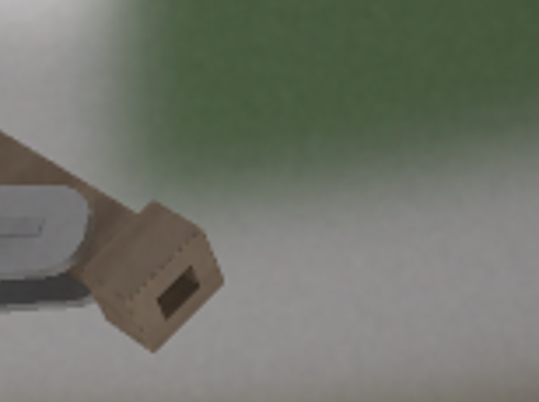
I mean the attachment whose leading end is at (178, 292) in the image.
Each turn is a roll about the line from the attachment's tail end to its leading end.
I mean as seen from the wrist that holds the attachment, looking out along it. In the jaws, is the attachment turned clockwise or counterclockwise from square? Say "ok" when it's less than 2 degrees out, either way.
counterclockwise

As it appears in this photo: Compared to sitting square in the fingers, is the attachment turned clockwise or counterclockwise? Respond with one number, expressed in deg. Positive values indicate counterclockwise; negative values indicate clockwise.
-11

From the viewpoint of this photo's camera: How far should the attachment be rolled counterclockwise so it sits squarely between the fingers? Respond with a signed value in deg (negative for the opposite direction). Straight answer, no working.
11

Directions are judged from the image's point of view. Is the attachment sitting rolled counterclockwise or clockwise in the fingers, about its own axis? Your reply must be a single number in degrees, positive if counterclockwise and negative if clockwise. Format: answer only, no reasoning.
-11
